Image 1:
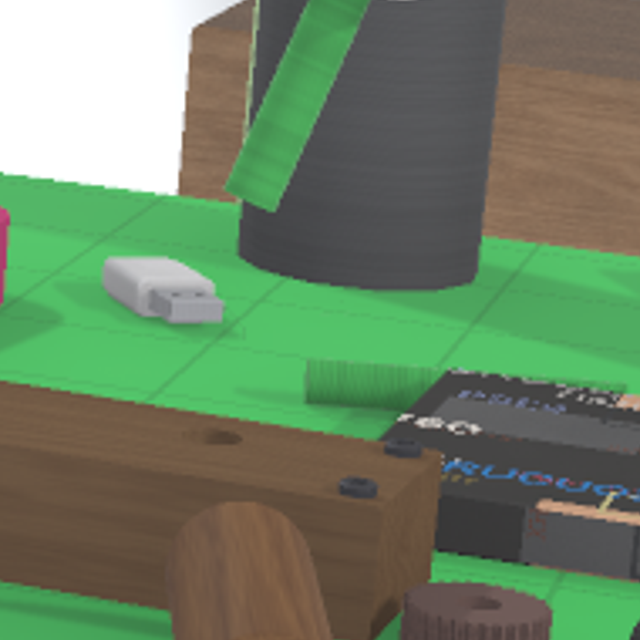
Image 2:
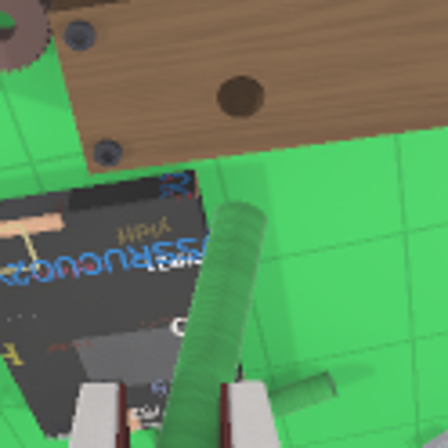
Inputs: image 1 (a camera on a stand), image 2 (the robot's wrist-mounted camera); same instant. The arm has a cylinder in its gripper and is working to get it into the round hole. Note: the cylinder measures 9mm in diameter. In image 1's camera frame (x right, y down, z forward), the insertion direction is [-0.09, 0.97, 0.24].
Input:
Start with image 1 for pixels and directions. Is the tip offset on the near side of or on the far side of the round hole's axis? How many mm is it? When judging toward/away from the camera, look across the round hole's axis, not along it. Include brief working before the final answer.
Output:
Image 1: tip at [248, 201], round hole at [212, 437]
Image 2: tip at [240, 217], round hole at [241, 97]
Let g be the gap along the axis, d the offset away from image 1's camera, and s the offset to the right in image 1
s ≈ 2.4 mm
In image 1 it looks 38.3 mm out along the axis: 0.97 g + 0.25 d = 38.3
In image 2 it looks 19.8 mm out along the axis: 0.51 g + 0.83 d + 0.24 s = 19.8
Solving: g = 39.8 mm, d = -1.3 mm
Answer: Near side, 1.3 mm
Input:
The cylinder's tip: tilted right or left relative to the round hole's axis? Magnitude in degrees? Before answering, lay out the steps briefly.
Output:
Tip at [248, 201]
30 mm back along its center line: [326, 30]
If it were straight, that would be at [265, 16]
The difference has a component of 61.7 px right
At about 6.27 px/mm, that's 61.7 / 6.27 = 9.8 mm
Its back end leans asin(9.8 / 30) = 19° that way, so its tip points left
Answer: Left, 19 degrees
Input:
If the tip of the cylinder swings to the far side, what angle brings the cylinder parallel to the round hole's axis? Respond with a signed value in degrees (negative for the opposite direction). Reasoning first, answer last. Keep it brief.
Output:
If it were straight, the cylinder would be seen about 79° from end-on
It's seen about 88° from end-on
Its back end leans 88 - 79 = 9° to the far side, so its tip points to the near side
Answer: 9
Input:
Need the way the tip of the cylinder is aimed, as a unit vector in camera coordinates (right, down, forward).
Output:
[-0.41, 0.91, 0.07]
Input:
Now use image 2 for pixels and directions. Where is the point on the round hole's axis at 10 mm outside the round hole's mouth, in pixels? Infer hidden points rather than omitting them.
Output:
[244, 123]
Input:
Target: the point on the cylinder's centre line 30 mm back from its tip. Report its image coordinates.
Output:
[204, 379]
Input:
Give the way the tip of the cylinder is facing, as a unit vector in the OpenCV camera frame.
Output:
[0.17, -0.74, 0.66]
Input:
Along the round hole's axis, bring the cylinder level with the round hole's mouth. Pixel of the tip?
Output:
[227, 96]
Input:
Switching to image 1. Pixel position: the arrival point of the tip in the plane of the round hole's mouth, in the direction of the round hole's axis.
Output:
[227, 440]
